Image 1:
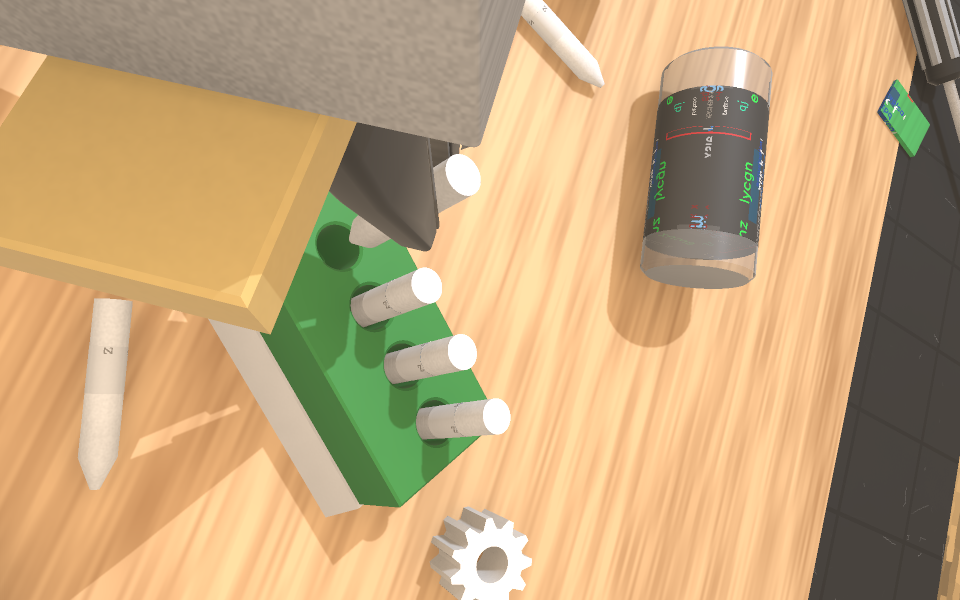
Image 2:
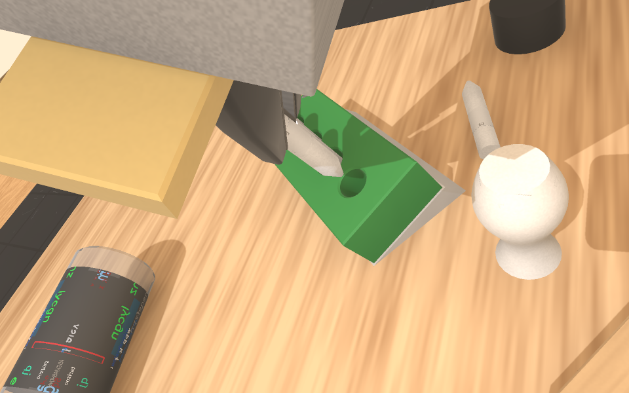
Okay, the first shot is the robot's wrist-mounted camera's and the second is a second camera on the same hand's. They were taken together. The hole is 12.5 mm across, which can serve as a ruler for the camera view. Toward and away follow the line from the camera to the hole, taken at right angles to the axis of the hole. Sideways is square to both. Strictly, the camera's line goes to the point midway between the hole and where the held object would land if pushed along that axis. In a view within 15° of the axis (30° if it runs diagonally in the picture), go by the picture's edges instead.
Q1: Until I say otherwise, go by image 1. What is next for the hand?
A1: It's lined up and straight, so push it straight in.
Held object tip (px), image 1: x=352, y=239
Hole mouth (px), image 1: x=339, y=246
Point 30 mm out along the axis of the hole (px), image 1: x=398, y=212
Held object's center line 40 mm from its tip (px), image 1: x=440, y=188
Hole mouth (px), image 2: x=351, y=182
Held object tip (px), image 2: x=341, y=174
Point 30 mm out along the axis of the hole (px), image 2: x=304, y=145
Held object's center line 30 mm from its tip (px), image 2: x=290, y=135
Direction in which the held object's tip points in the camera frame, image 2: [0.61, 0.40, 0.68]
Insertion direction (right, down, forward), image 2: [0.61, 0.40, 0.68]
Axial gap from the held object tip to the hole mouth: 7.0 mm
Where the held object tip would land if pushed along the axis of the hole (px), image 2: x=351, y=182
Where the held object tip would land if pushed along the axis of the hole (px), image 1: x=340, y=246
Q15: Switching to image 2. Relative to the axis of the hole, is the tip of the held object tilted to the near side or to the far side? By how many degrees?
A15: 0°
